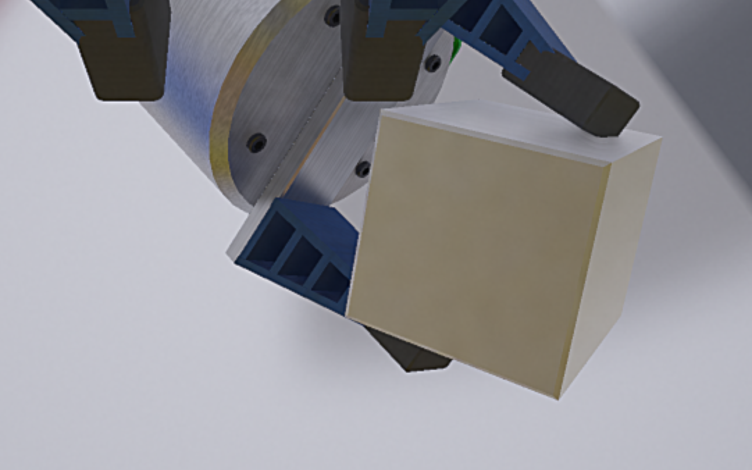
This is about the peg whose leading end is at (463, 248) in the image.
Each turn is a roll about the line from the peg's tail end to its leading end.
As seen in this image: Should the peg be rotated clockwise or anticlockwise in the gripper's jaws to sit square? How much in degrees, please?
clockwise, 21.7°

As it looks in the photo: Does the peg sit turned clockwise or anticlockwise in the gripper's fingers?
anticlockwise
